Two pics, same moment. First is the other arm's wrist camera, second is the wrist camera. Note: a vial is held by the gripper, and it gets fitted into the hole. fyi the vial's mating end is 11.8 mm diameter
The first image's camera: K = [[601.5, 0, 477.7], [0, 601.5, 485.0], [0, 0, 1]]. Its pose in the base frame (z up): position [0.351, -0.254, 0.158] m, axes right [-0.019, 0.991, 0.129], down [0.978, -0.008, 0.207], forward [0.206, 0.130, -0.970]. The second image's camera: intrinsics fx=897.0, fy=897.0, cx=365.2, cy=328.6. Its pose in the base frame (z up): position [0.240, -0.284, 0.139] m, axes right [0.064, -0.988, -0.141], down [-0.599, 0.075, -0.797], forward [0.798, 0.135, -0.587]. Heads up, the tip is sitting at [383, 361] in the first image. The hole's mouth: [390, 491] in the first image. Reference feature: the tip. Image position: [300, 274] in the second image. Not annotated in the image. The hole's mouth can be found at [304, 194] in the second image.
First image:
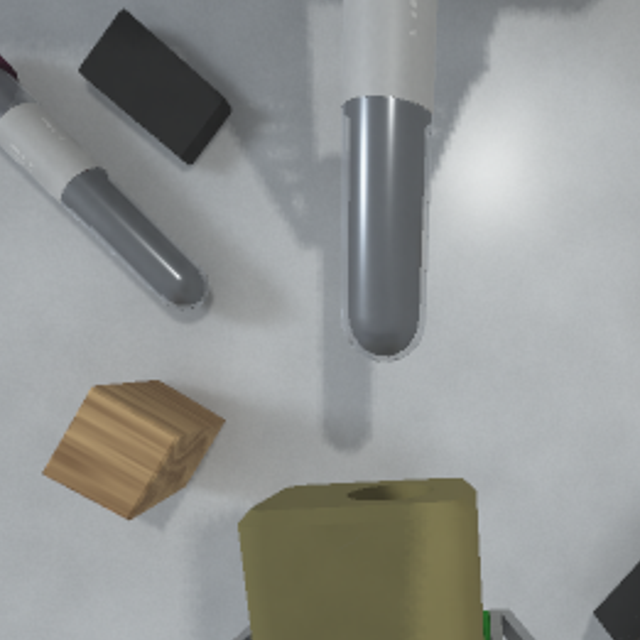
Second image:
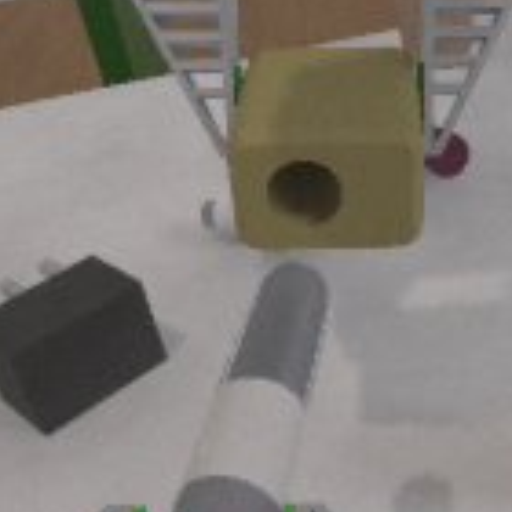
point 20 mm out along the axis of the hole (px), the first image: [379, 350]
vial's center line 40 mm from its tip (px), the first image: [389, 46]
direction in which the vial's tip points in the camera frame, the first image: [-0.06, 0.97, 0.22]
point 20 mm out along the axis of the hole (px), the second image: [298, 263]
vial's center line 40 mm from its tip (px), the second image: [244, 461]
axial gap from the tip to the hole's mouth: 18.6 mm
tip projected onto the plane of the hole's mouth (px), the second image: [306, 209]
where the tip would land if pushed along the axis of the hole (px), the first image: [392, 488]
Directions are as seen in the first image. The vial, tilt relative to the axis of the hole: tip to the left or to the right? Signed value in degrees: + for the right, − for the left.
-6
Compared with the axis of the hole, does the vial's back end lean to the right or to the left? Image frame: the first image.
right
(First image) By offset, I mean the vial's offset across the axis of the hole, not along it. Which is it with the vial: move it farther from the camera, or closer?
Move it closer to the camera, 2.9 mm.
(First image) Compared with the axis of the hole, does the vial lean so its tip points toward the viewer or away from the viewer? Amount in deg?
away, 4°
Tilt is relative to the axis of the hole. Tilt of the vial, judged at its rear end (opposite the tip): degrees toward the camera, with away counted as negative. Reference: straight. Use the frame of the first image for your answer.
4°
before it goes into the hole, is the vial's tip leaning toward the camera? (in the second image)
no
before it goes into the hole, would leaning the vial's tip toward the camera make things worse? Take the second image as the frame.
no
